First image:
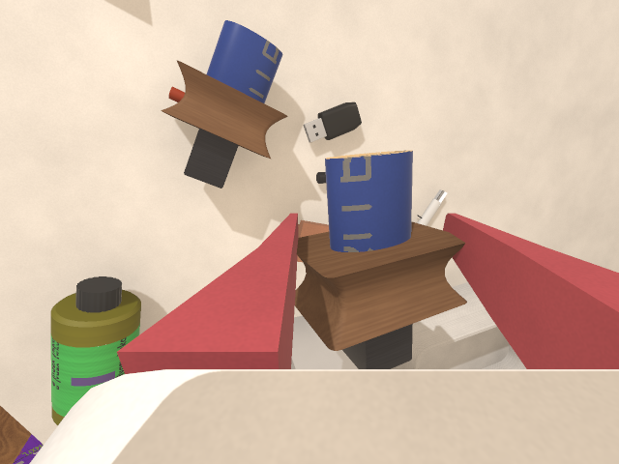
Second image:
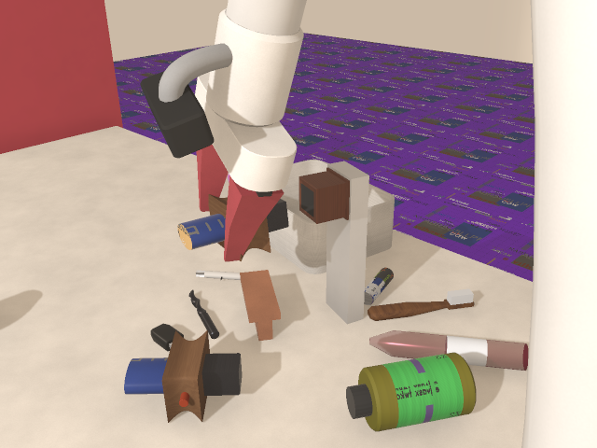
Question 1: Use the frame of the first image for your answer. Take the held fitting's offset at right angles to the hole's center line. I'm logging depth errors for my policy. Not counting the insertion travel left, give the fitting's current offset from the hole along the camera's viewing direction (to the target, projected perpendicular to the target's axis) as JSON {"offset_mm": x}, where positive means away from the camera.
{"offset_mm": 7}

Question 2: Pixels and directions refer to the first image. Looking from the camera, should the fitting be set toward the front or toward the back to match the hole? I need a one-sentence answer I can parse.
It should be set toward the front.

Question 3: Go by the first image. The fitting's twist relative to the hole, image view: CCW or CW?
CCW

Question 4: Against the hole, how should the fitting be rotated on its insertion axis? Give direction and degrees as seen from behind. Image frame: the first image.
Clockwise 7.3°

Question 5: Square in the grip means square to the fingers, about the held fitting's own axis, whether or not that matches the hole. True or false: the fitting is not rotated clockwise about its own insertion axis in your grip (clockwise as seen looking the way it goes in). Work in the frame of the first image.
True

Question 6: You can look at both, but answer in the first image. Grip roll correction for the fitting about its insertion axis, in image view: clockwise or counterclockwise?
clockwise

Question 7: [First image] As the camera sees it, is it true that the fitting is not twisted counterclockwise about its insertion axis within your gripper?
No

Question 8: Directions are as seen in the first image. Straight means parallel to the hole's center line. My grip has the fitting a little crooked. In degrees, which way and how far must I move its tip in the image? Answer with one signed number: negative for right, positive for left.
2.3°
